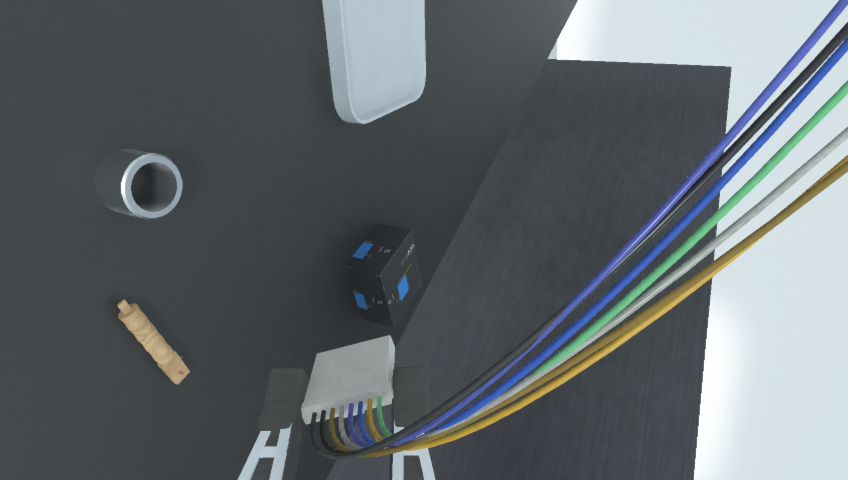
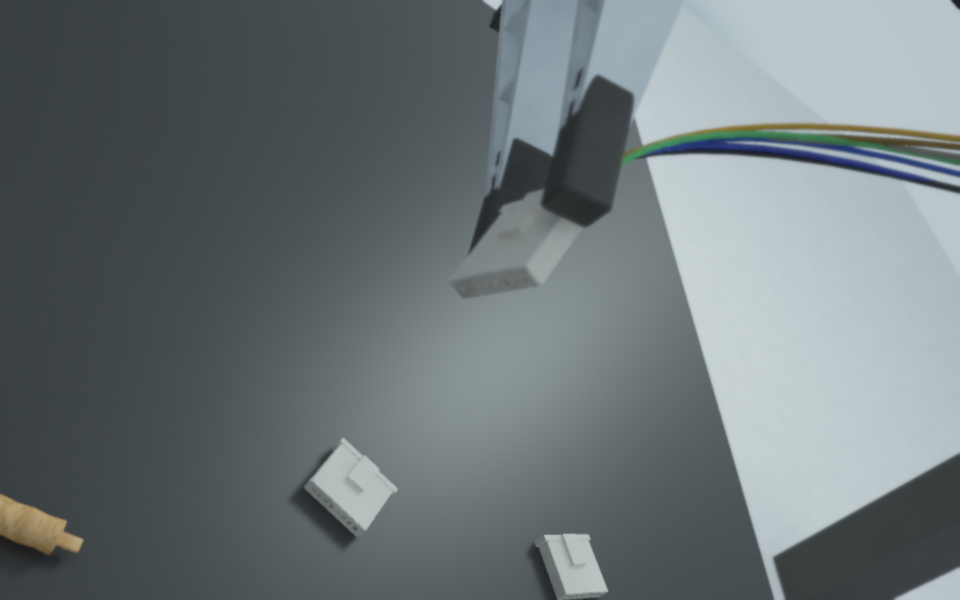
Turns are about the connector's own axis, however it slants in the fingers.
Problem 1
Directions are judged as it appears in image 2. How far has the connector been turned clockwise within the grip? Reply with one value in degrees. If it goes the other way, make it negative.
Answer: 16
